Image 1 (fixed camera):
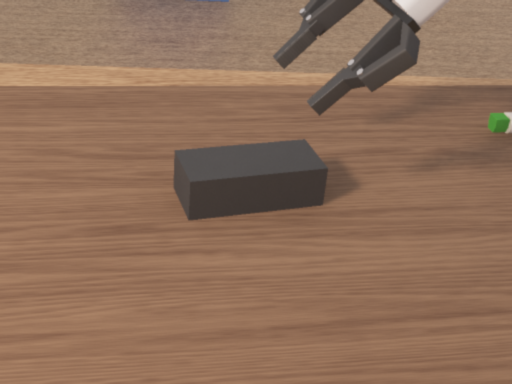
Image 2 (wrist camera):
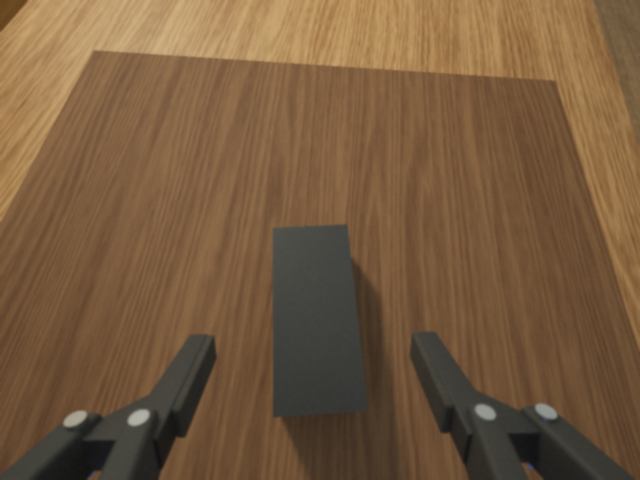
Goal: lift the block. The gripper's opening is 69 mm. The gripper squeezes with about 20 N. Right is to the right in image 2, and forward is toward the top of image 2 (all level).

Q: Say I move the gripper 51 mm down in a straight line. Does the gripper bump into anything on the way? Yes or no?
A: No
